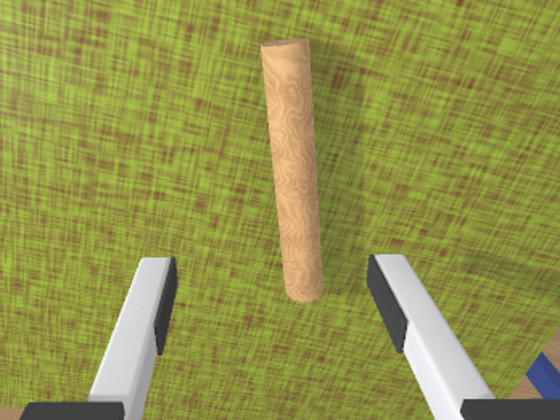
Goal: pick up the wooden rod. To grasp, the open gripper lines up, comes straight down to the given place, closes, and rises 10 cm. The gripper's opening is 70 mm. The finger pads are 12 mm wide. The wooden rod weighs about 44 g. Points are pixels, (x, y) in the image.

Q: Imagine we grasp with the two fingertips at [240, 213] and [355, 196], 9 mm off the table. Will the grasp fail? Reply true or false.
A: false
